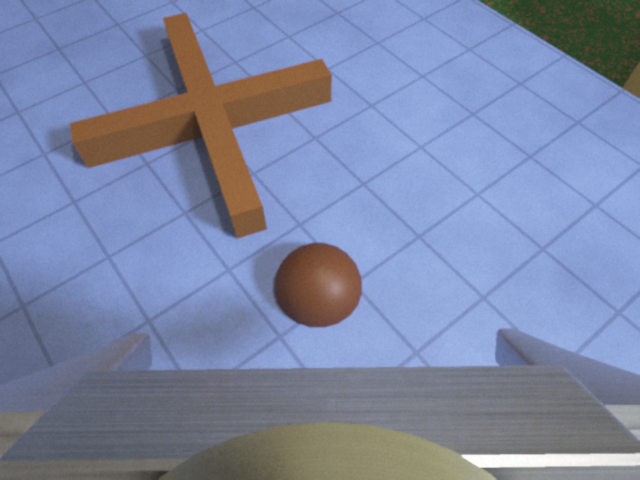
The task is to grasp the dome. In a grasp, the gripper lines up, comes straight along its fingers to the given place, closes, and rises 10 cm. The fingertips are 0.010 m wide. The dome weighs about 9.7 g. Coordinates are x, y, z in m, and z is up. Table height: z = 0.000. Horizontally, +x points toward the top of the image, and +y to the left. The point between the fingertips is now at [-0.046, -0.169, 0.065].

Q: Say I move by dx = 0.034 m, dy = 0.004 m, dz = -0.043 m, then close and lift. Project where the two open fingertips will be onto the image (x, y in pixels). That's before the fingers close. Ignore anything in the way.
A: [190, 301] and [436, 298]

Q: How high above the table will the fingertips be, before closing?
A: 0.022 m

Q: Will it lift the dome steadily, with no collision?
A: No.

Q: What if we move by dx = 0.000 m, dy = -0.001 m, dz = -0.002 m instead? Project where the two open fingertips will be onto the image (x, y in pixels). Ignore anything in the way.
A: [158, 351] and [498, 347]

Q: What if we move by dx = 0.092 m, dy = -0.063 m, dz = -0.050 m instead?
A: [354, 194] and [562, 192]

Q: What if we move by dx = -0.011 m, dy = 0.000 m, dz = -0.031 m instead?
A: [174, 413] and [473, 410]

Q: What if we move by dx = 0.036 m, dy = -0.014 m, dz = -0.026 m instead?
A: [228, 277] and [492, 274]

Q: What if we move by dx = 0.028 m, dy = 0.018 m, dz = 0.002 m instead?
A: [106, 259] and [420, 255]

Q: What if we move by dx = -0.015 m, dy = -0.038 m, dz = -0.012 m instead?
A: [287, 414] and [629, 411]
